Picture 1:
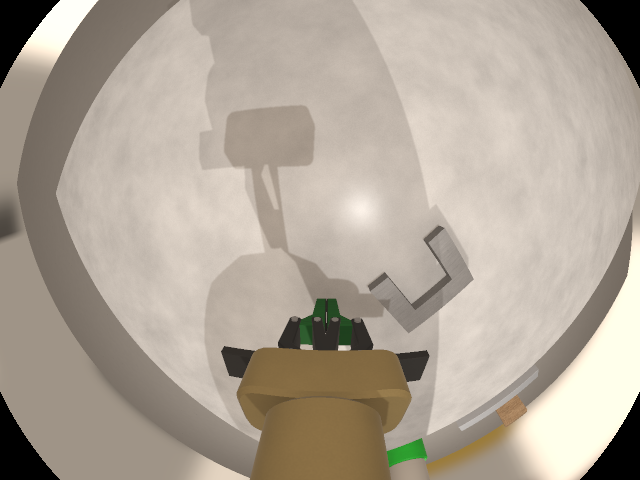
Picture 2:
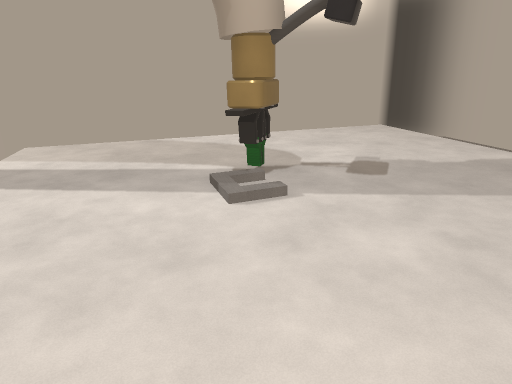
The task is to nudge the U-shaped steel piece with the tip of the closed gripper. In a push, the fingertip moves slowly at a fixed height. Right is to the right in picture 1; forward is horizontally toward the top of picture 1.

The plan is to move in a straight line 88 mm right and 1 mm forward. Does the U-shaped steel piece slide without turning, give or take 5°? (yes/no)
no

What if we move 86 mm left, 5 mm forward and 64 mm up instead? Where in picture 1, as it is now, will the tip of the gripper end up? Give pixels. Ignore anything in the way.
[190, 341]

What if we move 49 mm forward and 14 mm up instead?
[327, 256]
